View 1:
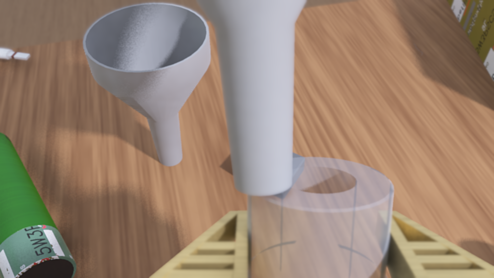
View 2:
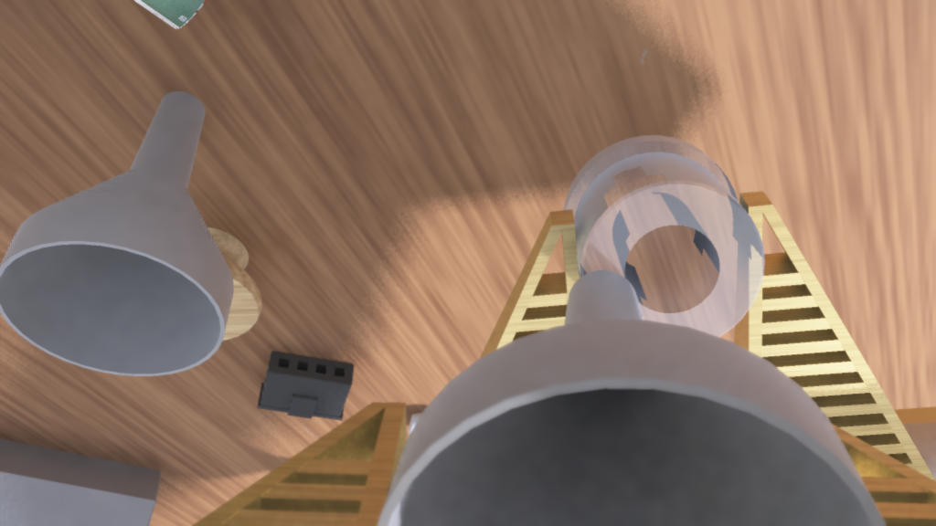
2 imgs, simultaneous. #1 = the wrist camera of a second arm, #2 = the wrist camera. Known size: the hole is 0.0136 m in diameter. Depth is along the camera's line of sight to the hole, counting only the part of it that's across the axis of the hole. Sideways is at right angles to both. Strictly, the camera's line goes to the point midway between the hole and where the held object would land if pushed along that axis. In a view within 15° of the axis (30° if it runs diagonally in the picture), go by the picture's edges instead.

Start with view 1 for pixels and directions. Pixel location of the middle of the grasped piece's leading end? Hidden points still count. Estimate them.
x=263, y=183
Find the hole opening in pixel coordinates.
x=319, y=179
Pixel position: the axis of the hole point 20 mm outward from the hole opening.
x=323, y=69
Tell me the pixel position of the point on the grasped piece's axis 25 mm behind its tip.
x=255, y=37
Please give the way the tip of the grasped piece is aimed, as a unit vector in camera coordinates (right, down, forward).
[0.06, 0.95, 0.30]
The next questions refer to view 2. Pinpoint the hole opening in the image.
x=672, y=270
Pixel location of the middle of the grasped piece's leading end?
x=602, y=302
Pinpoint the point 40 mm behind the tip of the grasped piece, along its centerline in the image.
x=613, y=456
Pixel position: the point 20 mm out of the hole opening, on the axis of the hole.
x=698, y=325
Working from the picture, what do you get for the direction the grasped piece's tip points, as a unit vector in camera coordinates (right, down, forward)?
[0.11, -0.35, 0.93]
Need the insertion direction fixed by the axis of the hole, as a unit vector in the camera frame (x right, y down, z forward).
[0.05, -0.33, 0.94]
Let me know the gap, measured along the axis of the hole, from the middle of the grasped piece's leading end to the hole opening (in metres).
0.0006 m
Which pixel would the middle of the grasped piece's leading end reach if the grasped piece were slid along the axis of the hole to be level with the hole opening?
x=601, y=300
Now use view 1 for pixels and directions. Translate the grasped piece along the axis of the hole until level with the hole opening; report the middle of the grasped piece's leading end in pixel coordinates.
x=263, y=187
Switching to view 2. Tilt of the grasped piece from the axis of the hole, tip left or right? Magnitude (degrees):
right, 4°
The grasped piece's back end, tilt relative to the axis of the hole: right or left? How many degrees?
left, 4°
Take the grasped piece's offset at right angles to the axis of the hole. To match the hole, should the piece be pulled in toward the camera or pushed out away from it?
Pulled in
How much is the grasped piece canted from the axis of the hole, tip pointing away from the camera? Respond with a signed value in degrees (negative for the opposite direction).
0
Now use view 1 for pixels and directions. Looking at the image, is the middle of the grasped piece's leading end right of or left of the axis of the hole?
left
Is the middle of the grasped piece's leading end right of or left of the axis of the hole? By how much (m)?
left, 0.0099 m
